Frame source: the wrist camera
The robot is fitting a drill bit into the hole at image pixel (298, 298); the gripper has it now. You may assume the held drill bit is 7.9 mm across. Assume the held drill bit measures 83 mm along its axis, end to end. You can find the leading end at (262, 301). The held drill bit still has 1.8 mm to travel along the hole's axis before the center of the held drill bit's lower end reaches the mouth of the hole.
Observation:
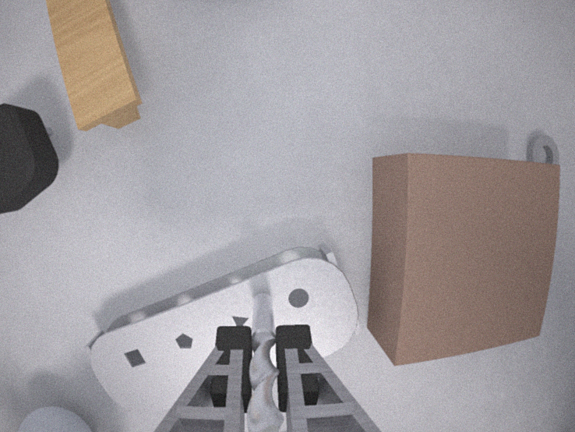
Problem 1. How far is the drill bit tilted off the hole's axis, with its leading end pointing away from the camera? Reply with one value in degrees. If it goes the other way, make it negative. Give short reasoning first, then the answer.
If it were straight, the drill bit would be seen about 21° from end-on
It's seen about 19° from end-on
Its back end leans 21 - 19 = 2° nearer to the camera, so its leading end points further from the camera
So: 2

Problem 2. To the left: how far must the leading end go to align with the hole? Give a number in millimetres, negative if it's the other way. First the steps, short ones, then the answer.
Leading end at (262, 301), hole at (298, 298)
Gap along the axis ≈ 1.8 mm
Pushed straight in, it lands at (262, 299)
Its miss has a component of 35.4 px to the left
Scale that way ≈ 2.39 px/mm
Offset = 35.4 / 2.39 = 14.8 mm
So: -14.8

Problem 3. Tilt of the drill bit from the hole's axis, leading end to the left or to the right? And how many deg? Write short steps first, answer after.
Leading end at (262, 301)
50 mm back along its center line: (264, 359)
If it were straight, that would be at (267, 363)
The difference has a component of 2.2 px to the left
At about 3.58 px/mm, that's 2.2 / 3.58 = 0.6 mm
Its back end leans asin(0.6 / 50) = 1° that way, so its leading end points to the right
So: 1° right
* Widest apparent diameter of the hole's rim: 21 px
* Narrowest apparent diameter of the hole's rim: 19 px
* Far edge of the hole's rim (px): (300, 307)
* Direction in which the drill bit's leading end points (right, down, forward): [-0.02, -0.12, 0.99]
